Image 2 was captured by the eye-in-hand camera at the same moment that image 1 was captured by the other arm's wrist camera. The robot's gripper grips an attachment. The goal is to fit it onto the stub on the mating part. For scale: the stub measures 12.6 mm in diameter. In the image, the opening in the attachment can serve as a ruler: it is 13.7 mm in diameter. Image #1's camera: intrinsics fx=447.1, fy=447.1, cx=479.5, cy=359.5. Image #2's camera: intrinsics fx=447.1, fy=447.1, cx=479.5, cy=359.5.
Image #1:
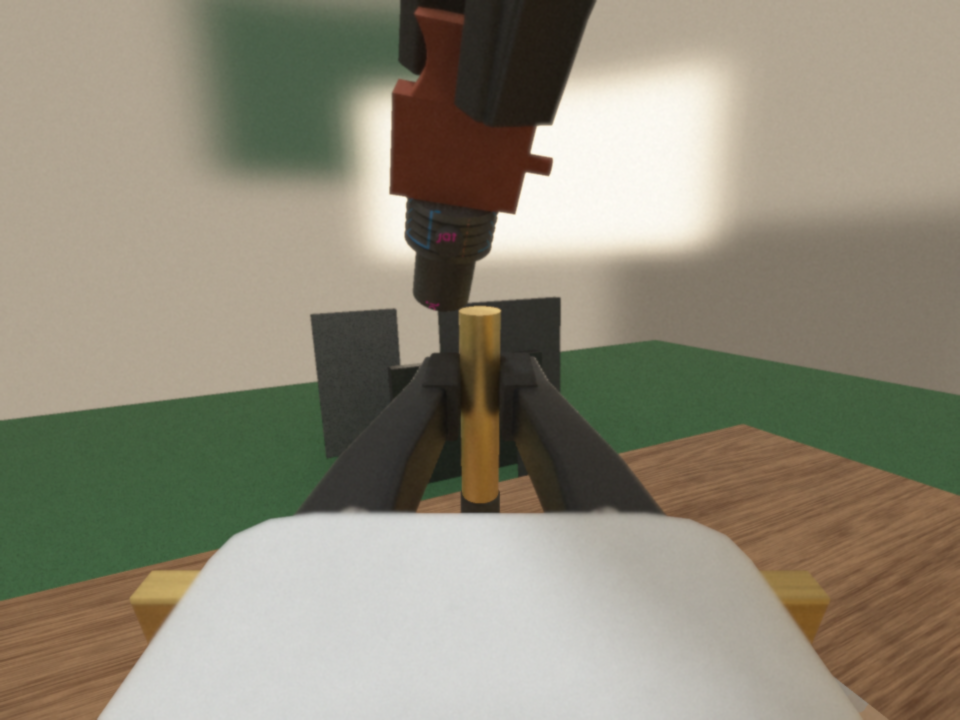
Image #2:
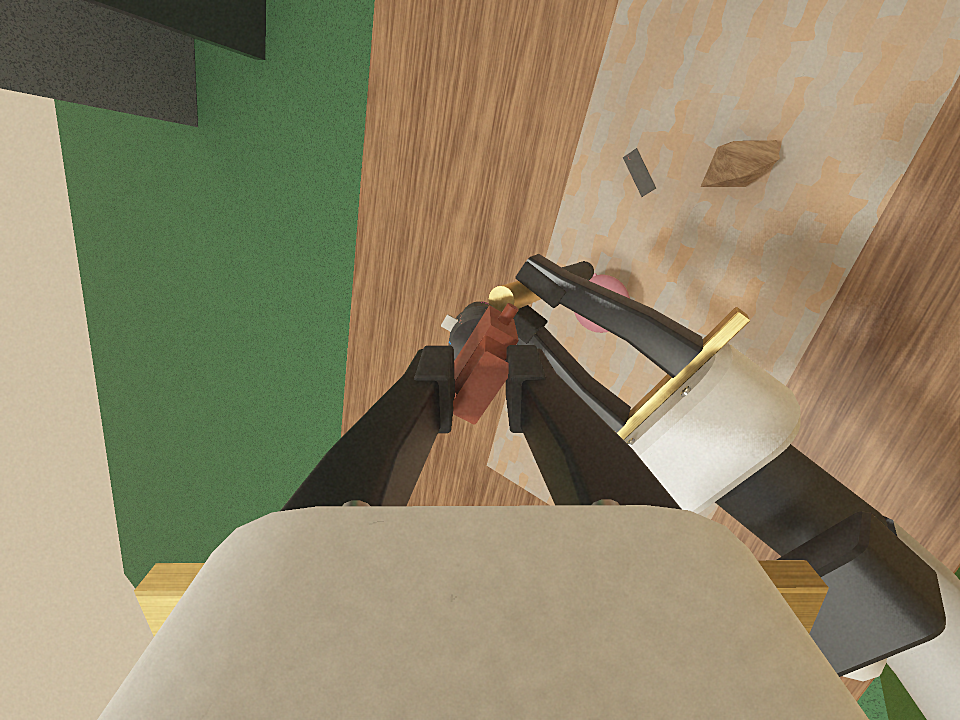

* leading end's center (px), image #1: x=441, y=294
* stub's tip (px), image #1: x=479, y=310
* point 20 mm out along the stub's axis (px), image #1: x=479, y=243
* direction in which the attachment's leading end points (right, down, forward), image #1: [-0.17, 0.69, 0.70]
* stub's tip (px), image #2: x=501, y=300
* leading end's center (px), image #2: x=479, y=319
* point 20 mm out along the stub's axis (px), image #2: x=480, y=307
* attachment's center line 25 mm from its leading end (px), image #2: x=480, y=339
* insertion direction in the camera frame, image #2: [0.47, -0.26, 0.85]
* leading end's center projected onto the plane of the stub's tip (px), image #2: x=484, y=317
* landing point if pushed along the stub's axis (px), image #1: x=441, y=309

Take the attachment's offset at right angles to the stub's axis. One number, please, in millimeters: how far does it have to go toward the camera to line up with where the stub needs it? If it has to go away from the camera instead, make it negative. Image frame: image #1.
+2.4 mm

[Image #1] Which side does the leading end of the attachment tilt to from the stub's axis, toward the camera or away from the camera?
away

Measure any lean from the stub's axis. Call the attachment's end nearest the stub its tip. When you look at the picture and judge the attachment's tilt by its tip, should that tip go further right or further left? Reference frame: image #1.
The tip should go further right.

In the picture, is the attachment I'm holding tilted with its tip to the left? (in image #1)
Yes

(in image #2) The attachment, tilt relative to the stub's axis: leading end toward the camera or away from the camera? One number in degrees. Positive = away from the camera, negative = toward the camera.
24

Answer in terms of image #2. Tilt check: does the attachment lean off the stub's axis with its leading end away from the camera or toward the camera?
away
